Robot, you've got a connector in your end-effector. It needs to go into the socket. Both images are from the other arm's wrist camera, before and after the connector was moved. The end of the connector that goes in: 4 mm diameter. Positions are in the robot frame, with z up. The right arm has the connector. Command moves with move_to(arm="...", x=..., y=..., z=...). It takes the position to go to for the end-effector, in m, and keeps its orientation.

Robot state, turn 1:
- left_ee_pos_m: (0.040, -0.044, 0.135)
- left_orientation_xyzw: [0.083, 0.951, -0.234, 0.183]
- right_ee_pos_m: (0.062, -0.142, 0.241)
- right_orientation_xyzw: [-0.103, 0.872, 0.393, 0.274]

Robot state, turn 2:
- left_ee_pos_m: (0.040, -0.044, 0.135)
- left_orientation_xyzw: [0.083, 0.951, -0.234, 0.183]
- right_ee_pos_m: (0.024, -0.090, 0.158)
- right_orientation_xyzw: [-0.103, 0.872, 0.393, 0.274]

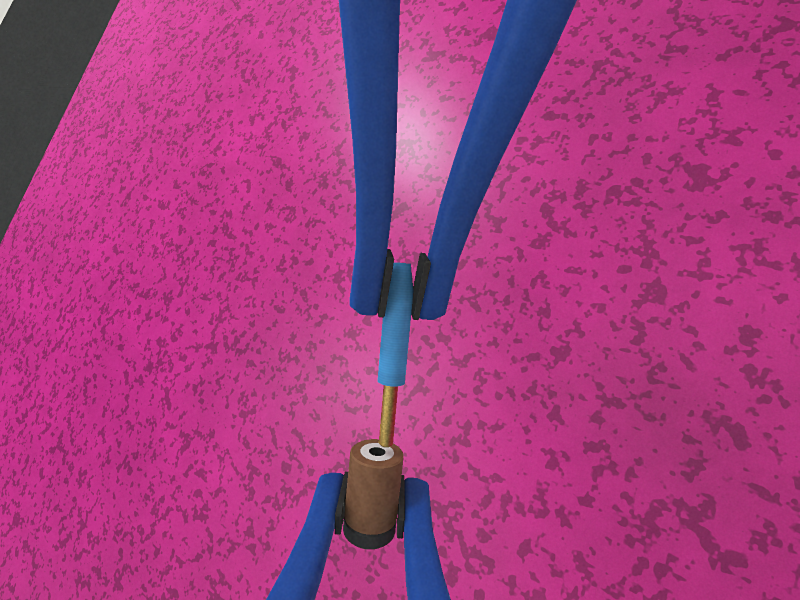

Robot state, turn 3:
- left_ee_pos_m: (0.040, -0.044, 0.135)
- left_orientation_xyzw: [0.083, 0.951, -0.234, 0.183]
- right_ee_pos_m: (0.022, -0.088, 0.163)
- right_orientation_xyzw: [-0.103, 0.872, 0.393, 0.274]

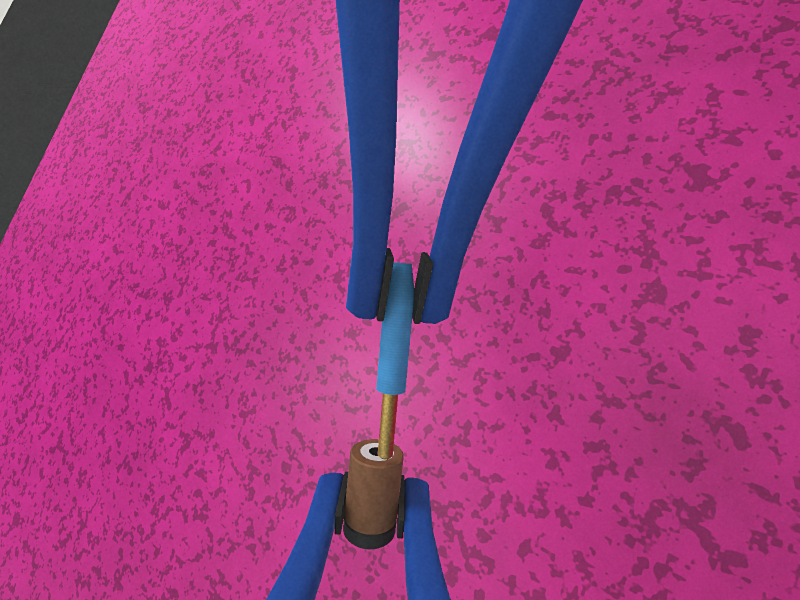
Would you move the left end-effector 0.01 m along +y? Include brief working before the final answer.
Now at (0.040, -0.044, 0.135)
Move by (0.000, 0.010, 0.000)
x: 0.040 + 0.000 = 0.040
y: -0.044 + 0.010 = -0.034
z: 0.135 + 0.000 = 0.135
Answer: move_to(arm="left", x=0.040, y=-0.034, z=0.135)
